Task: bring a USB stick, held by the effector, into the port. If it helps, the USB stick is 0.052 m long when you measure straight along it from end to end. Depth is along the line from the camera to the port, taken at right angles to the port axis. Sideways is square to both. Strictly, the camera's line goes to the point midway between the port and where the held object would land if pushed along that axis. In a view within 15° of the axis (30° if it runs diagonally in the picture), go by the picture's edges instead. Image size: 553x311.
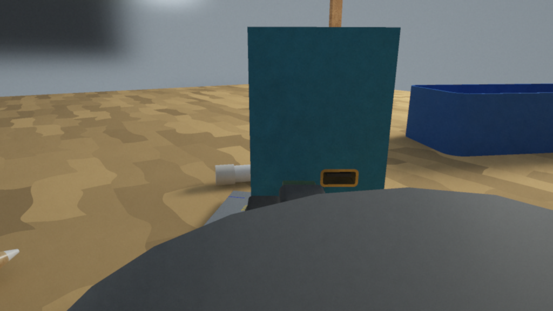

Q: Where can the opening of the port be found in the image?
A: (339, 178)

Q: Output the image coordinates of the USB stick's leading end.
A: (298, 186)

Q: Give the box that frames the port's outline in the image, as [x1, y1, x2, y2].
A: [322, 171, 356, 184]

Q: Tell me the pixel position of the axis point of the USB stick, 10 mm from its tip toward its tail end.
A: (300, 195)

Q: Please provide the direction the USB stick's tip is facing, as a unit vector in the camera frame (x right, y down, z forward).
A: [-0.01, -0.23, 0.97]

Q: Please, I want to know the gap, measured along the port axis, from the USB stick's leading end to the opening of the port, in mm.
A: 5 mm

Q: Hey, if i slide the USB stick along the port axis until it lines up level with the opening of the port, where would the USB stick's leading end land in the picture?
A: (297, 181)

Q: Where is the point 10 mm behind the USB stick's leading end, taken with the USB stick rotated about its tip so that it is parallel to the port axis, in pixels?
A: (300, 196)

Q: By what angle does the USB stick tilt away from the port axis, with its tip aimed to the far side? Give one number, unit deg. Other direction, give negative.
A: 3

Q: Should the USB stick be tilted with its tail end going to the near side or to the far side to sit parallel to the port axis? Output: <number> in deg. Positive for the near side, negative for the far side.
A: -3

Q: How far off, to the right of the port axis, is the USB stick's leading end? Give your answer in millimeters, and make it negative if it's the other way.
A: -16

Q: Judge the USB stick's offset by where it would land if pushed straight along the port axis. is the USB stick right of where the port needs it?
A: no

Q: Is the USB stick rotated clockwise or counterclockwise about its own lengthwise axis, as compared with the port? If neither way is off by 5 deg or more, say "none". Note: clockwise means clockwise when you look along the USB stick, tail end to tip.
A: none

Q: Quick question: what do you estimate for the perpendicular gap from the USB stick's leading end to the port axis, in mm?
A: 16 mm
